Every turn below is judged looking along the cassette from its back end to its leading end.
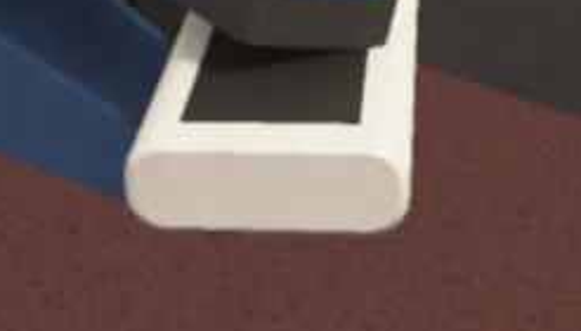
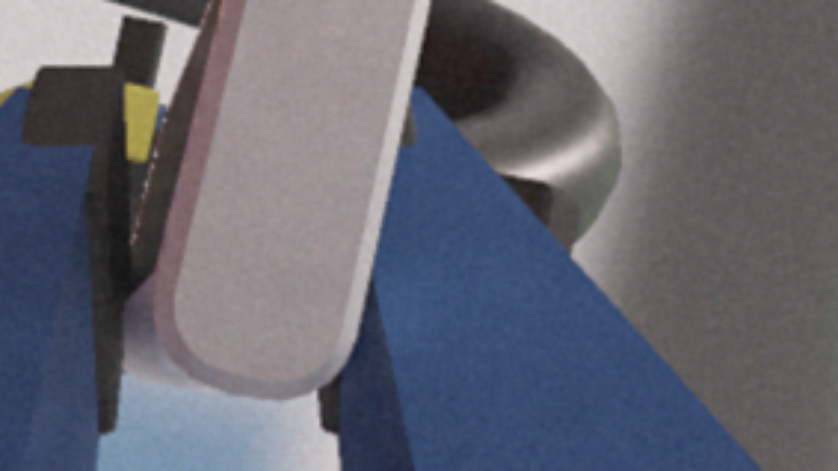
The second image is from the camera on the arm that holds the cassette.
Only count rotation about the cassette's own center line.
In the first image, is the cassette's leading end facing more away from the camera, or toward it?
Toward

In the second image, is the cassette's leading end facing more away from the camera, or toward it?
Away

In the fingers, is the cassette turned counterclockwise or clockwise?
Clockwise
